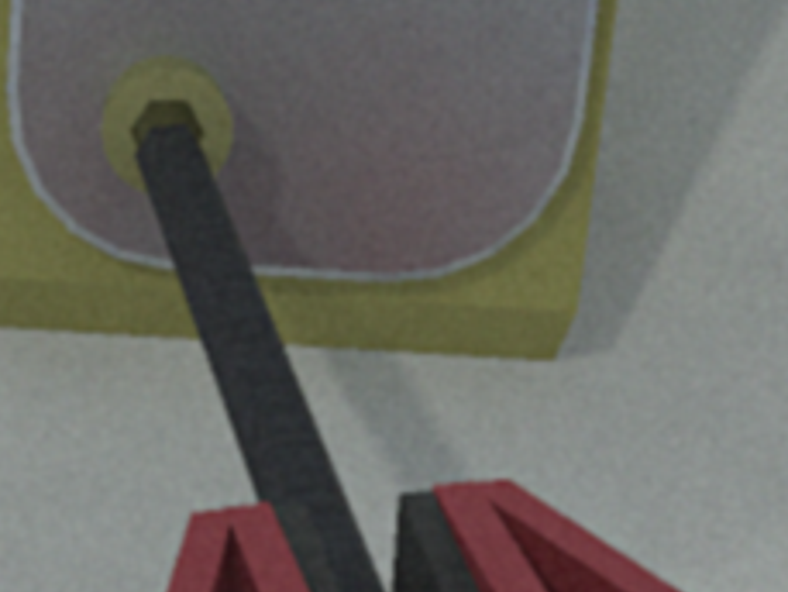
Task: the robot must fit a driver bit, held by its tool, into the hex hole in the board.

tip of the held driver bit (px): (167, 149)
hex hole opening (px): (167, 132)
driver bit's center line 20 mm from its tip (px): (237, 331)
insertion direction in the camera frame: [0.09, -0.27, 0.96]
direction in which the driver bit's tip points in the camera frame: [-0.08, -0.56, 0.82]
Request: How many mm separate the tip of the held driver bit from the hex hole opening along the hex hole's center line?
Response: Can't tell exactly when looking along the axis: about 0 to 12 mm. A look from the side would settle it.
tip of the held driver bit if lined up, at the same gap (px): (168, 139)
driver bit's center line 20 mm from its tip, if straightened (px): (176, 215)
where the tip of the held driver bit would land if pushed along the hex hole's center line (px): (166, 143)
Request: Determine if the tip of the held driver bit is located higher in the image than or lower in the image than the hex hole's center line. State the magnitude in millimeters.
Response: 0.6 mm lower
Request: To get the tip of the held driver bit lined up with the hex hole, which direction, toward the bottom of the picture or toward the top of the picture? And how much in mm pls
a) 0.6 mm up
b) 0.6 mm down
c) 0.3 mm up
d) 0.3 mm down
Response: a
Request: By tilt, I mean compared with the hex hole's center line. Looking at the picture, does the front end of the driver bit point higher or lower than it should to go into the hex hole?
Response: higher
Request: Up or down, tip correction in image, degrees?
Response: Down 18°
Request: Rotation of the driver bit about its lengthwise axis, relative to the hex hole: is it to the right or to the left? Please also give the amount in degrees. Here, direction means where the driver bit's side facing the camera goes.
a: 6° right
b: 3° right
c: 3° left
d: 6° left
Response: d
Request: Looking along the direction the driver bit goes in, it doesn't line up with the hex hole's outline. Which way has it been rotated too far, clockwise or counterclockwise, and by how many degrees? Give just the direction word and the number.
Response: counterclockwise 6
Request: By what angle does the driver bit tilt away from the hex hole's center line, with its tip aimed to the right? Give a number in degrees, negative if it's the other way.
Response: -10
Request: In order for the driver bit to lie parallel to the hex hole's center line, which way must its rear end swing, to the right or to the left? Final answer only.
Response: left
